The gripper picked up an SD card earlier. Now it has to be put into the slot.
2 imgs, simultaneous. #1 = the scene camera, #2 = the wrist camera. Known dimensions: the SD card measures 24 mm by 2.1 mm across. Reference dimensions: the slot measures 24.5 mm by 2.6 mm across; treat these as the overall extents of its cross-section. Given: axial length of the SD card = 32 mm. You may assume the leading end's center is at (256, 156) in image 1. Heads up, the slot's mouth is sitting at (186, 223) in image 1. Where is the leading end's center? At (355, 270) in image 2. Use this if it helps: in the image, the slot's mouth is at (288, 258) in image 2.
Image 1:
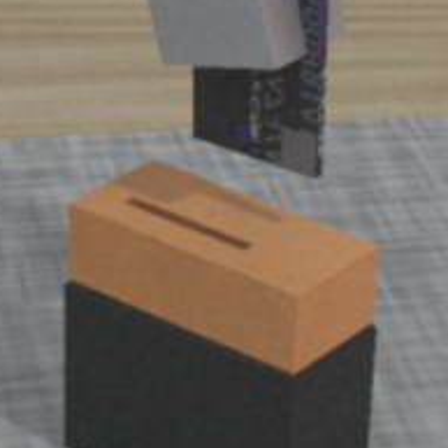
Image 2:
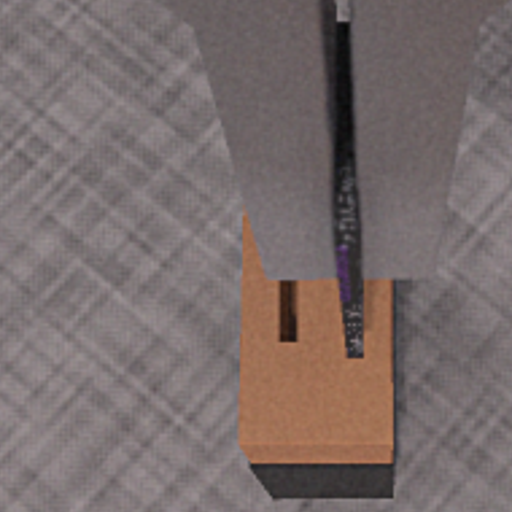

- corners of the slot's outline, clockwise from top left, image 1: (121, 202), (132, 196), (253, 244), (243, 250)
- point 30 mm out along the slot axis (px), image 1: (191, 45)
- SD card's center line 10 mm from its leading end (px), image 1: (257, 97)
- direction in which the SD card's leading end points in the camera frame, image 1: [-0.03, 0.89, 0.46]
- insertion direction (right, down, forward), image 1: [-0.05, 0.88, 0.47]
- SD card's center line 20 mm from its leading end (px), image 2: (350, 193)
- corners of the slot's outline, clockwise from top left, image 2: (280, 177), (299, 177), (297, 342), (278, 342)
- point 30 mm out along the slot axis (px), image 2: (262, 147)
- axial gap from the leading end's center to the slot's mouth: 10 mm
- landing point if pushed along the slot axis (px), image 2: (357, 298)
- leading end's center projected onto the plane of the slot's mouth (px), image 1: (254, 213)
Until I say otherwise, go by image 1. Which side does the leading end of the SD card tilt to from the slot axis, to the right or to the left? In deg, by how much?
1° right
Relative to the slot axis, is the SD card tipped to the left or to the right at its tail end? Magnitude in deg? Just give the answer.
1° left
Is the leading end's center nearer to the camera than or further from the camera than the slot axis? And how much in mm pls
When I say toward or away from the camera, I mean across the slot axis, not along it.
4 mm further
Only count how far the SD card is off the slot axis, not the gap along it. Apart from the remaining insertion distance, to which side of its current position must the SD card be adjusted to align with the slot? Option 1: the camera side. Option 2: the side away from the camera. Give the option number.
1
